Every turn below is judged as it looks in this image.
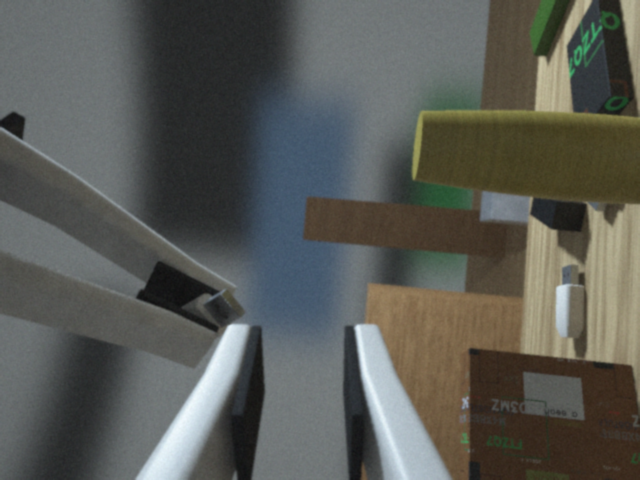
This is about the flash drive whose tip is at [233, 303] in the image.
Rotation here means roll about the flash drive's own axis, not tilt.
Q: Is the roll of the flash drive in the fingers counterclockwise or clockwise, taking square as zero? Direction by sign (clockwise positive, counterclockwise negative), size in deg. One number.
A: +16
